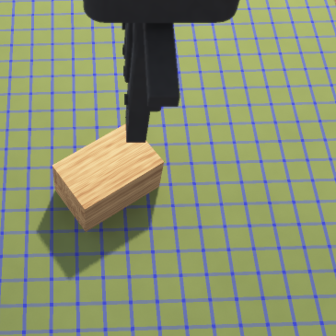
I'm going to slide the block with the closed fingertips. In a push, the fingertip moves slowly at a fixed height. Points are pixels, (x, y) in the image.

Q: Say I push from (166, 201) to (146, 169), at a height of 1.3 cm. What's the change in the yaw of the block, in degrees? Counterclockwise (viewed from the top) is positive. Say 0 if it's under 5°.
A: 24
